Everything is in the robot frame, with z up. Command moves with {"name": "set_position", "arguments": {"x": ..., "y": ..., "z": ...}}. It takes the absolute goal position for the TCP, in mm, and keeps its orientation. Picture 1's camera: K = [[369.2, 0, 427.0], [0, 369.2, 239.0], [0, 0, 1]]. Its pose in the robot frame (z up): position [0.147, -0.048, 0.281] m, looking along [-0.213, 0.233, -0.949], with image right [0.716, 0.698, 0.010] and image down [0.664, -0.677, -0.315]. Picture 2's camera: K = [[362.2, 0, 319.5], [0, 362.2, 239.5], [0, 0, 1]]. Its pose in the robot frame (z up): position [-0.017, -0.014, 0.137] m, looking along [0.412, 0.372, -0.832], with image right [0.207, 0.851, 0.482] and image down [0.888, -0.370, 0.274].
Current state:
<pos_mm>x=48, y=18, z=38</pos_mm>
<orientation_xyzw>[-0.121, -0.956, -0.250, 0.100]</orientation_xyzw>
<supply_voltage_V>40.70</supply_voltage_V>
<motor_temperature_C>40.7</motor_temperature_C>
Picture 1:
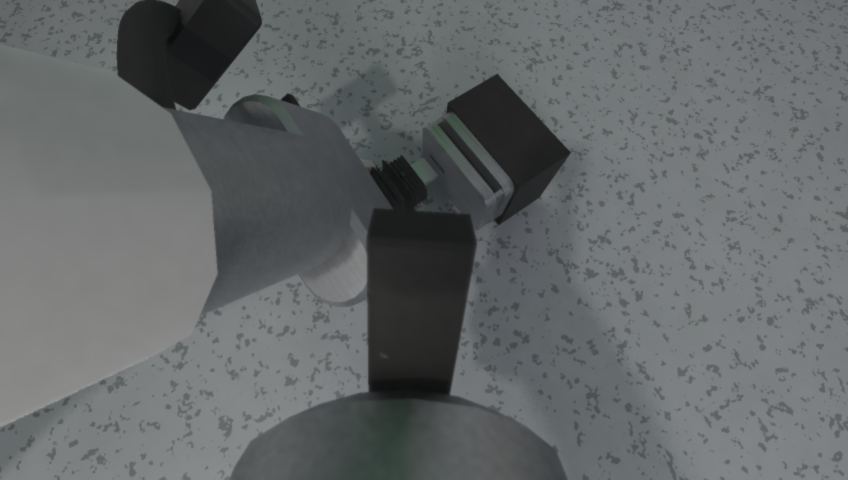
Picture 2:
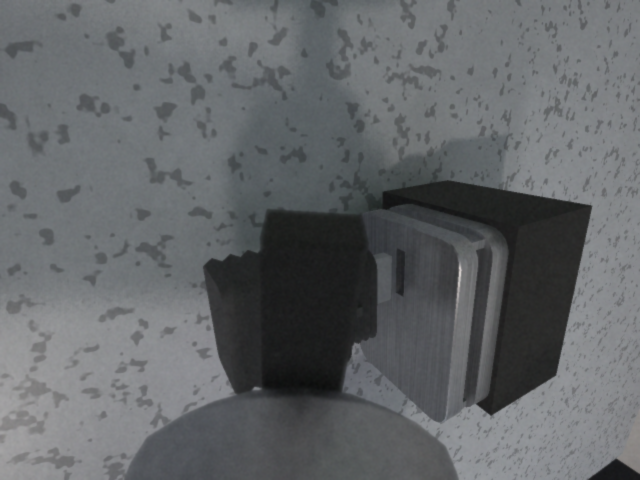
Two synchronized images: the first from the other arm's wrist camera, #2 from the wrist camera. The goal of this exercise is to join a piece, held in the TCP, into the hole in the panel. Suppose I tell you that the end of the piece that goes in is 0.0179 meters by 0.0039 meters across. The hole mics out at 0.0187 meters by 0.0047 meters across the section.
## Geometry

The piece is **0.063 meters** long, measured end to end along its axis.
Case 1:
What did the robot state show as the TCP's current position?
x=48, y=18, z=38
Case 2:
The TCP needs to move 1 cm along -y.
{"name": "set_position", "arguments": {"x": 48, "y": 8, "z": 38}}
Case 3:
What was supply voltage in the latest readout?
40.70 V
